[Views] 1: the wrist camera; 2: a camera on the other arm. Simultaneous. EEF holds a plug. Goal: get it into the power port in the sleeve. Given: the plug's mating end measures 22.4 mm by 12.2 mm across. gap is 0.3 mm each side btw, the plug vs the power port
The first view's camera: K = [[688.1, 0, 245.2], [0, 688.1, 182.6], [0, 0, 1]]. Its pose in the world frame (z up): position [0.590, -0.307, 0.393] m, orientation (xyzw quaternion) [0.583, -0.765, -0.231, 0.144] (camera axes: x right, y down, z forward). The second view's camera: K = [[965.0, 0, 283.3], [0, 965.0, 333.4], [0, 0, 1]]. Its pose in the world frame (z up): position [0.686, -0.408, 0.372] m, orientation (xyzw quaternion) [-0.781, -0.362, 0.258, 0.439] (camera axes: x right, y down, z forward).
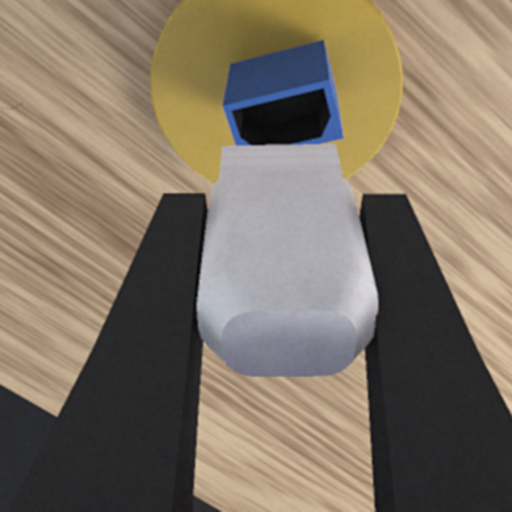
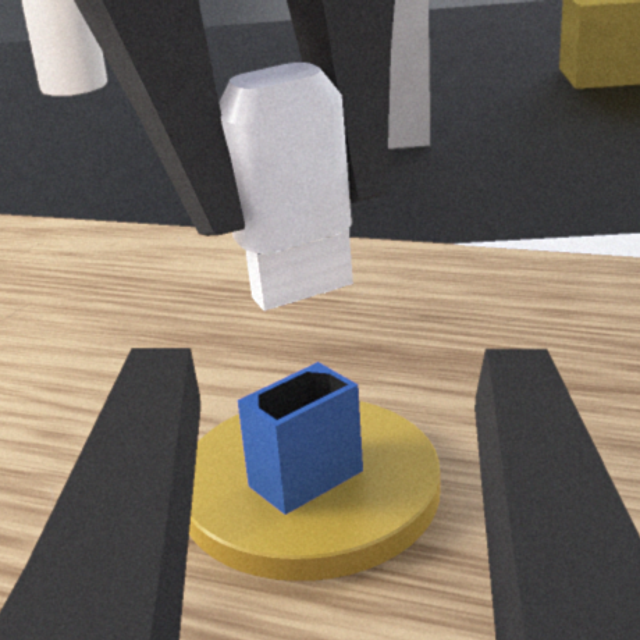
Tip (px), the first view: x=278, y=171
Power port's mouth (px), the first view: x=283, y=122
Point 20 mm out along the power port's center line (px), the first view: x=283, y=163
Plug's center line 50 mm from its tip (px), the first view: x=288, y=344
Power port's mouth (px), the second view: x=297, y=392
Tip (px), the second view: x=298, y=287
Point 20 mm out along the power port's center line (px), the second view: x=291, y=322
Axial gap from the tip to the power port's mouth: 31.3 mm
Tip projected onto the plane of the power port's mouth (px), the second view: x=308, y=399
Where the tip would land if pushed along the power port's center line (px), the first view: x=279, y=105
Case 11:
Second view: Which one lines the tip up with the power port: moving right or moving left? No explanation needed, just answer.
Left
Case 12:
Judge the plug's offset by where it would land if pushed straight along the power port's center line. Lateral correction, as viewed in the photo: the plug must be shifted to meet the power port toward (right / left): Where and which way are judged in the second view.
Left
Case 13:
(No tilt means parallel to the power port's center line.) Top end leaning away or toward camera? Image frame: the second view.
toward
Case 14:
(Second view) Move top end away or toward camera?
away
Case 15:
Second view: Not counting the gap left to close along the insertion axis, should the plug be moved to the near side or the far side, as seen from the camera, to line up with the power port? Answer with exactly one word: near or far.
far
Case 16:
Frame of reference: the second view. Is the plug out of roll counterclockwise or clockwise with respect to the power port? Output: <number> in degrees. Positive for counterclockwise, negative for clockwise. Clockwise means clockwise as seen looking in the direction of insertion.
-15
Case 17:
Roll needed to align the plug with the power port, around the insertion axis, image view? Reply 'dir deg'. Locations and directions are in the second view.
ccw 15
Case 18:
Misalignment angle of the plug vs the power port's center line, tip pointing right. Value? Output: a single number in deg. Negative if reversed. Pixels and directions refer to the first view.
-2
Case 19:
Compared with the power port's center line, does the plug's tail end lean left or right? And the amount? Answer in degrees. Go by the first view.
Right, 2 degrees
